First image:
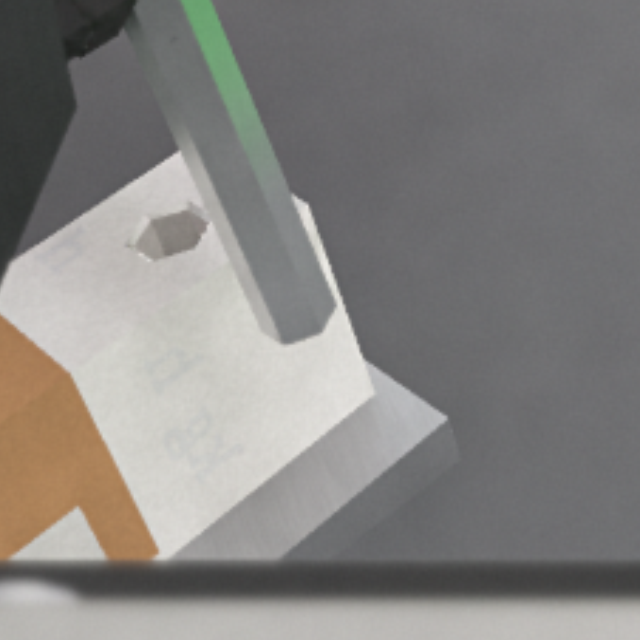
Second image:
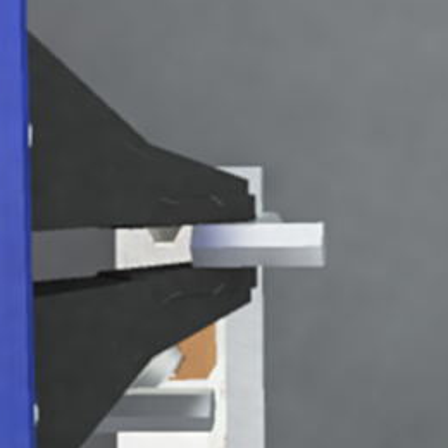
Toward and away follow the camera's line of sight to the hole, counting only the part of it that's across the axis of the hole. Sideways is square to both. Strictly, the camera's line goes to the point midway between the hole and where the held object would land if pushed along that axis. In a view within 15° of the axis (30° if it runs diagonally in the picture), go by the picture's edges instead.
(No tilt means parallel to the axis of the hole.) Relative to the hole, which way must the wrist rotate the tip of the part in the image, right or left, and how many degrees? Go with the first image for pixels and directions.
Left, 2 degrees

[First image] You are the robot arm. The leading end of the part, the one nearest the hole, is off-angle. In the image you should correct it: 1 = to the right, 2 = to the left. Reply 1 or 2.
2

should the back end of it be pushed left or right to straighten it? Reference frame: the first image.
right

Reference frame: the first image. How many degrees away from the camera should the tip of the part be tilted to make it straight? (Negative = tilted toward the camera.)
5°

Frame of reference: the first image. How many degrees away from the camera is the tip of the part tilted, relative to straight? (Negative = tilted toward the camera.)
-5°

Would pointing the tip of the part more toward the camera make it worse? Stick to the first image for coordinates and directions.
Yes

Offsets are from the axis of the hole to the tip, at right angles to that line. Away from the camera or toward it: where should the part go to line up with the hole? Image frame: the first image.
Away from it

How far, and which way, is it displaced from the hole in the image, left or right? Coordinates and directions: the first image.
9.4 mm right

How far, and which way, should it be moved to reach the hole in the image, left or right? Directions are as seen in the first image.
9.4 mm left

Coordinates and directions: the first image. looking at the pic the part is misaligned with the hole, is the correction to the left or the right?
to the left
